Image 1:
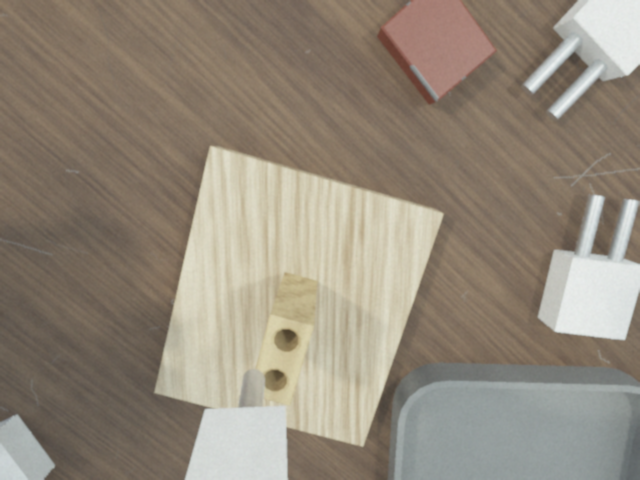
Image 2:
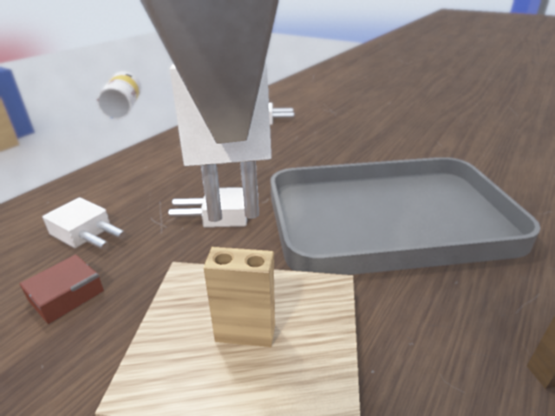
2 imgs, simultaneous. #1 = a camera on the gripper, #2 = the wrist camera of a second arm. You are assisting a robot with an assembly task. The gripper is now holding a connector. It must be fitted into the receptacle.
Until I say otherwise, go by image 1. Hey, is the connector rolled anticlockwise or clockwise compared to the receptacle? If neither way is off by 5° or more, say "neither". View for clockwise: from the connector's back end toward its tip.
Anticlockwise
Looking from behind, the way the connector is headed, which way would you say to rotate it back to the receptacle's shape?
Clockwise.
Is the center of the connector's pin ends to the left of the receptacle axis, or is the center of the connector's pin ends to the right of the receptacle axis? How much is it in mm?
Left, 3.5 mm
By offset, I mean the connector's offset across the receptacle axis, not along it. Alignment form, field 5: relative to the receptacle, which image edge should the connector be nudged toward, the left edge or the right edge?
Right edge
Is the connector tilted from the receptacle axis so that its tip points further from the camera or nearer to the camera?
Further
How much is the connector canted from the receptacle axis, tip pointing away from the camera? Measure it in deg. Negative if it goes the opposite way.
2
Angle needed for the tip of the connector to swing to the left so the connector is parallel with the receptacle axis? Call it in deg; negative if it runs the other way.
-6
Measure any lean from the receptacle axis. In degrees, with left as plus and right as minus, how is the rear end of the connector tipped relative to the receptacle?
-6°
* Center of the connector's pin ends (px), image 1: (254, 404)
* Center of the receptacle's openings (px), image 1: (280, 361)
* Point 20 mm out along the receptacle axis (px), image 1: (270, 404)
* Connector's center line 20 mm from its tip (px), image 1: (247, 467)
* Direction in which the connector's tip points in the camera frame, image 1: [-0.10, -0.21, 0.97]
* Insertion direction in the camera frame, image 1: [0.01, -0.21, 0.98]
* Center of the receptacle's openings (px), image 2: (239, 258)
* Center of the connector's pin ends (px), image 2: (233, 216)
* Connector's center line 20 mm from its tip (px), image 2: (228, 159)
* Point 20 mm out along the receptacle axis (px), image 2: (235, 213)
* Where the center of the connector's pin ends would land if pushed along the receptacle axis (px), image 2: (238, 265)
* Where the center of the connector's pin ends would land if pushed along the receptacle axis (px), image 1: (266, 359)
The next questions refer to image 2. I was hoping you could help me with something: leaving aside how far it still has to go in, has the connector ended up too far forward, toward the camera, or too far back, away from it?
forward
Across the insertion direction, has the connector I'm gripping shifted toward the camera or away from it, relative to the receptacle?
It has shifted toward the camera.
